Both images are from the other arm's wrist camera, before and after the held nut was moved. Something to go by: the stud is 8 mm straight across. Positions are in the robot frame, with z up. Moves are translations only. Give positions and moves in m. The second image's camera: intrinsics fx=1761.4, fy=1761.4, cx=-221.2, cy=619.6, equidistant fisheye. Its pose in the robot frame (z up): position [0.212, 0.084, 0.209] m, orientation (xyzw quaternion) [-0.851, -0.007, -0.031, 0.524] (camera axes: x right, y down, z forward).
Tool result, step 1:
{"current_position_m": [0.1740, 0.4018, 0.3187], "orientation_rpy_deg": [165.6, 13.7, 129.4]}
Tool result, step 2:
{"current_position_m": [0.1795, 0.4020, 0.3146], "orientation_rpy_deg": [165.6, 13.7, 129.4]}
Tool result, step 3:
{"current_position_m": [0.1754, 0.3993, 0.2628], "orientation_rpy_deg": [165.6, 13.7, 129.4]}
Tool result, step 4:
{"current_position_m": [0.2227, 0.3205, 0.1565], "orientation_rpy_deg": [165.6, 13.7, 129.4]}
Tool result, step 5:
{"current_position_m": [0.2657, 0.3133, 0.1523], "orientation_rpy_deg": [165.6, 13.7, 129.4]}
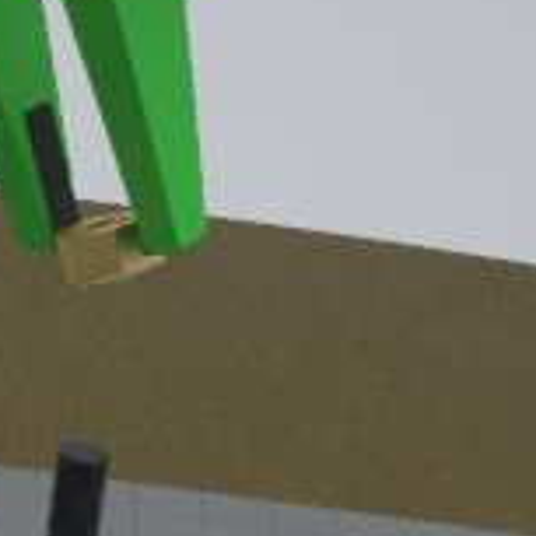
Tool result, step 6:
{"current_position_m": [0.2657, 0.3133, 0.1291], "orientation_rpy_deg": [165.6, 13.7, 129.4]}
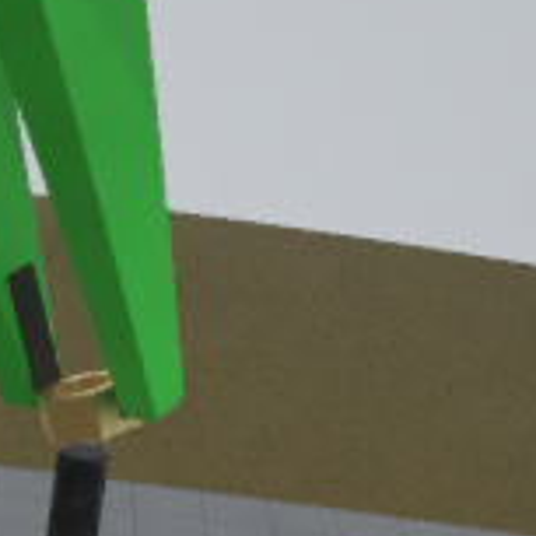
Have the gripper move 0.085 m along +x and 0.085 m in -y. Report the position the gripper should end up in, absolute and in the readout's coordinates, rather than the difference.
[0.3507, 0.2283, 0.1291]
